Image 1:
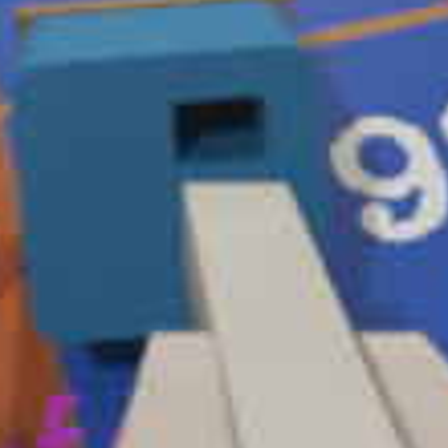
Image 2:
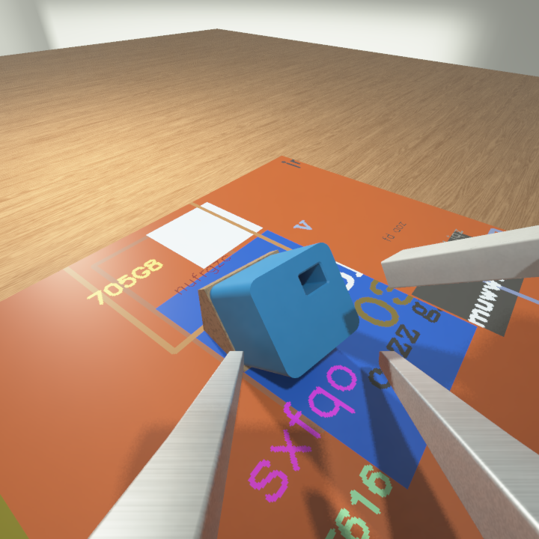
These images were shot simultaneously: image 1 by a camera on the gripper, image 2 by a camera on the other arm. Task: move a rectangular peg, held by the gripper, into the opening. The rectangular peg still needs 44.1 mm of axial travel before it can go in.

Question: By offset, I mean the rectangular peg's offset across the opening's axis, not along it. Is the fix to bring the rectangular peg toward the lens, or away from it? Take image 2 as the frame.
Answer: Away from the lens, 1.3 mm.
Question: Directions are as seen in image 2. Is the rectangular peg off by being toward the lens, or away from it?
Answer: Toward the lens, 1.3 mm.
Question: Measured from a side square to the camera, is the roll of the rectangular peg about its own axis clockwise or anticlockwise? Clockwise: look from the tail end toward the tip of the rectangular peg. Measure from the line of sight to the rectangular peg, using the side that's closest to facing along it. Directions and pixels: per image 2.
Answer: anticlockwise
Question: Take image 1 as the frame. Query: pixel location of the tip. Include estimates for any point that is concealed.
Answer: (235, 219)
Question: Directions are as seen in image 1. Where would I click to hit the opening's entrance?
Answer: (220, 132)
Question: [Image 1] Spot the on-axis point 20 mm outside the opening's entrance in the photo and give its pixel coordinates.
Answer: (230, 168)
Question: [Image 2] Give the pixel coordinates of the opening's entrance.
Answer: (314, 278)
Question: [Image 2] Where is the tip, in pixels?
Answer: (397, 268)
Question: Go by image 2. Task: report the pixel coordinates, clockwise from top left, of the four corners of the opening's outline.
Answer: (298, 275), (320, 262), (328, 282), (307, 295)
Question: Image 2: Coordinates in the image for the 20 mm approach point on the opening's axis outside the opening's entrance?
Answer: (347, 274)
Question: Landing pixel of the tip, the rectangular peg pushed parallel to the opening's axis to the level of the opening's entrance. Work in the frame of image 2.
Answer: (311, 279)
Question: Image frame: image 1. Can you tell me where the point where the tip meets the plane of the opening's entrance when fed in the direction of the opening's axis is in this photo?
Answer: (211, 130)
